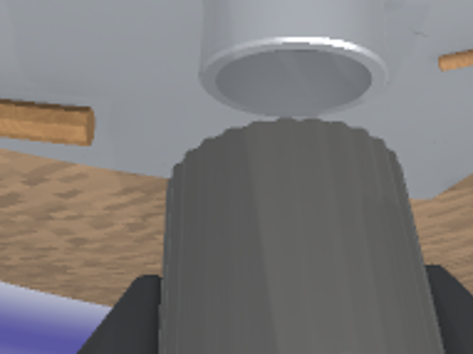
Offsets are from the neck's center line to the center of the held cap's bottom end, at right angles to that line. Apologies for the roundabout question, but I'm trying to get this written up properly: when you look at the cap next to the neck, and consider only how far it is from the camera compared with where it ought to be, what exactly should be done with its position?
Move it closer to the camera

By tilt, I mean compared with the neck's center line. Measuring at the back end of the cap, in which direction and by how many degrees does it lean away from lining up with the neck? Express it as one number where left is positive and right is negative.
-4°

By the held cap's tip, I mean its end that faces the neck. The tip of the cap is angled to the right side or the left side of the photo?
It is angled to the left side.

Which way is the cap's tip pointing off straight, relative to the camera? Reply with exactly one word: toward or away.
away

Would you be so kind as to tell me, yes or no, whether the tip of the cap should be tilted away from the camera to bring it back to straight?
No

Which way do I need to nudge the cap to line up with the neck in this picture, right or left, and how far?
Right, 1.1 mm

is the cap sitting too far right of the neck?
no

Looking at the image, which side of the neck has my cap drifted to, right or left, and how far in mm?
Left, 1.1 mm
